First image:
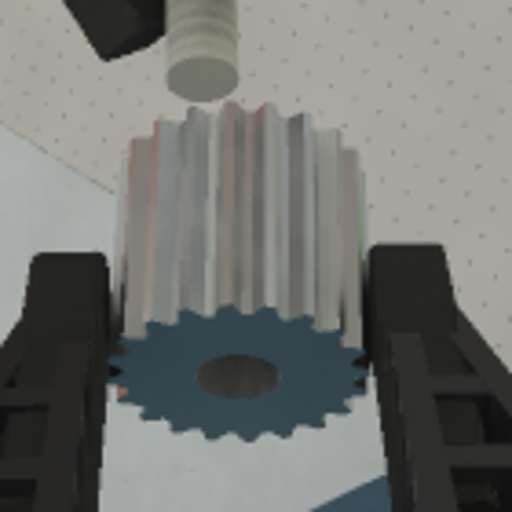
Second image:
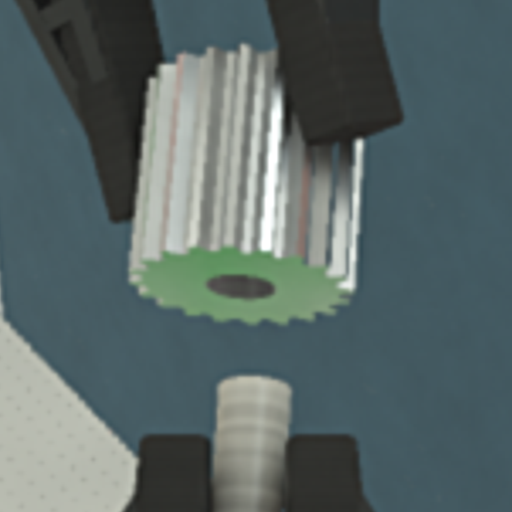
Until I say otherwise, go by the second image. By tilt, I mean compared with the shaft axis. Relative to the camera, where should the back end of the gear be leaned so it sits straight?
Away from the camera

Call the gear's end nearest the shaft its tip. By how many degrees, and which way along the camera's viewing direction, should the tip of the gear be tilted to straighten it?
2° toward the camera

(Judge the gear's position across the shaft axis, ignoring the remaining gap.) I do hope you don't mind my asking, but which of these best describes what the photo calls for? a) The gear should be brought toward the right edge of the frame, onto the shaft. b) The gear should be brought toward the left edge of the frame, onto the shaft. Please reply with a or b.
a

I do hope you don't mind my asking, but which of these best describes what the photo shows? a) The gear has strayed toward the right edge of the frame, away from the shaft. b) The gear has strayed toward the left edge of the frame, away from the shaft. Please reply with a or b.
b

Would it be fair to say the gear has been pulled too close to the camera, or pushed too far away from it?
pushed

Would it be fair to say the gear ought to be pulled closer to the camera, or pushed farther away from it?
pulled
